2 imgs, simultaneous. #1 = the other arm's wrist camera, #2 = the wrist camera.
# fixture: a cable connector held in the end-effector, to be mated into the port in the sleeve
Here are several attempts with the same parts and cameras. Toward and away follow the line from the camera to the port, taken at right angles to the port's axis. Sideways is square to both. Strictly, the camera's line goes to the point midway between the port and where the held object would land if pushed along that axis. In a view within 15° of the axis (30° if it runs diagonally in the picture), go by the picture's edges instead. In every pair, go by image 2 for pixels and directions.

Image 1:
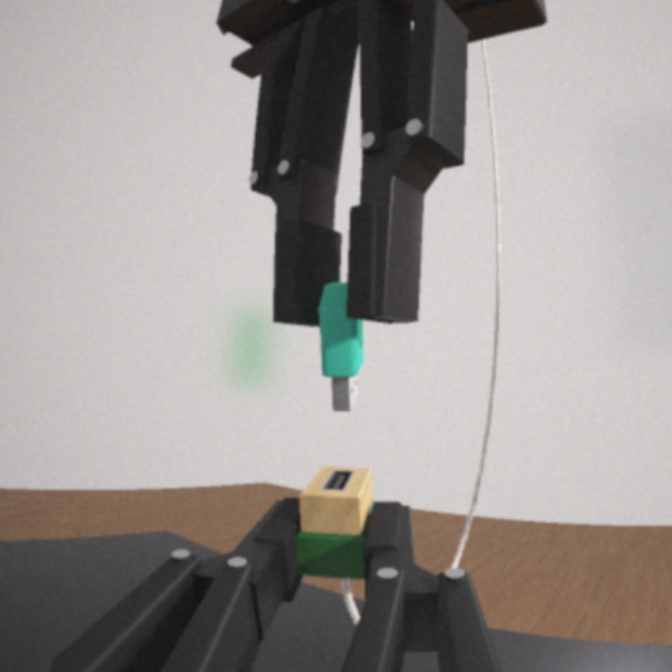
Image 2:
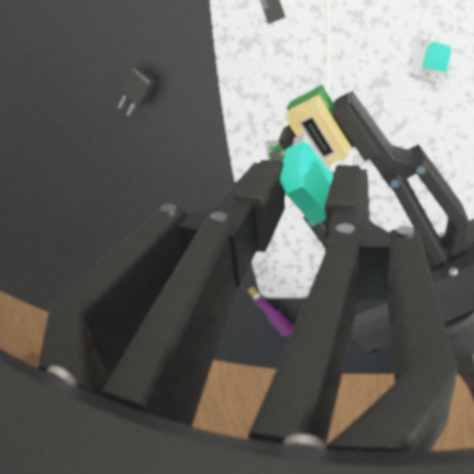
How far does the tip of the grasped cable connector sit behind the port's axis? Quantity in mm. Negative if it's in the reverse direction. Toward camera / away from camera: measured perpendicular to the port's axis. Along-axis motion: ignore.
-3.4
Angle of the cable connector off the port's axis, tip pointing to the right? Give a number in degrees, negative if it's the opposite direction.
-6

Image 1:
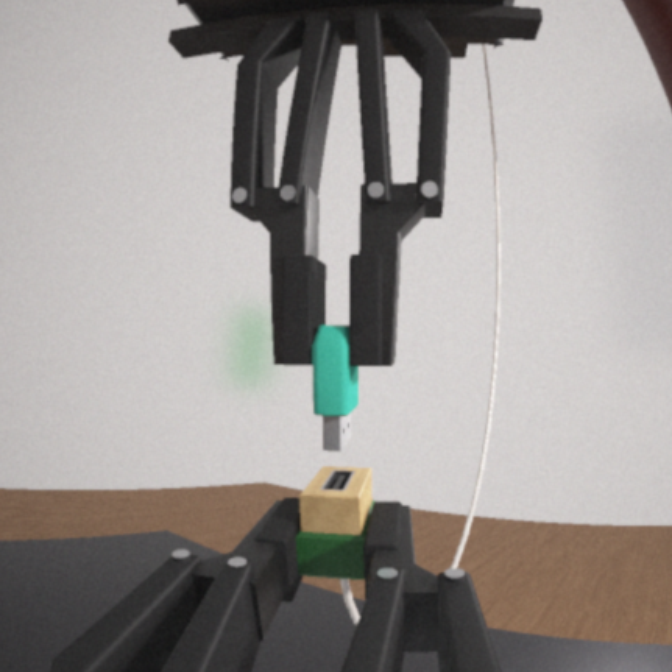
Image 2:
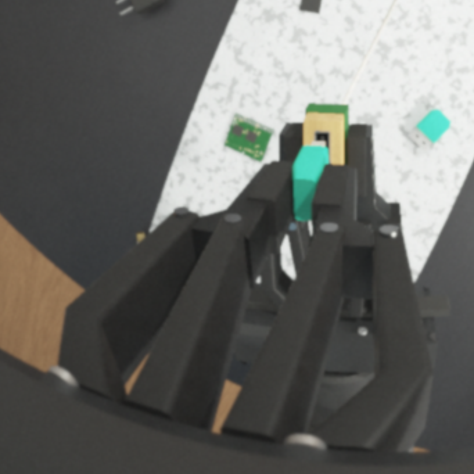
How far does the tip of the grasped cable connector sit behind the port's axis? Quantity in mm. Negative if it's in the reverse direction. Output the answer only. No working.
-0.2
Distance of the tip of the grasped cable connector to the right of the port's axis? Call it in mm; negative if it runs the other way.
-0.1
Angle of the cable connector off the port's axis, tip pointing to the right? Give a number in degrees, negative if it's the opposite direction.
0
